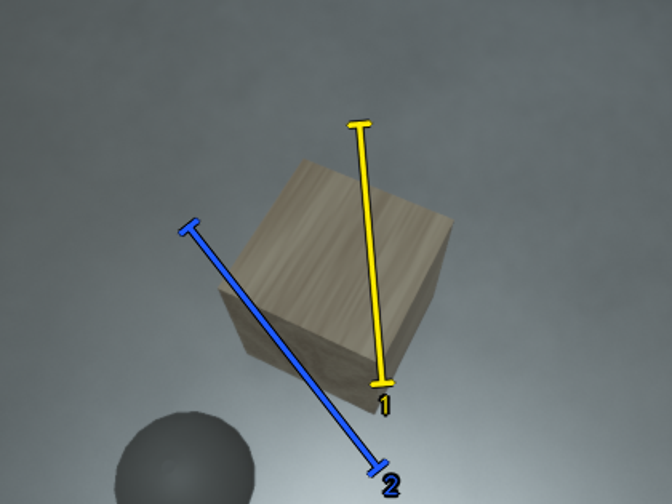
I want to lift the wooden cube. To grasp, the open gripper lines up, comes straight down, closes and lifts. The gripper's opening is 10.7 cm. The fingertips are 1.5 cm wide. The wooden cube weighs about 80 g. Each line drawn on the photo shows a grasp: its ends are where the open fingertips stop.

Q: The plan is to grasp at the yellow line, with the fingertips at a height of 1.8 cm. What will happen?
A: A finger hits the wooden cube on the way in.
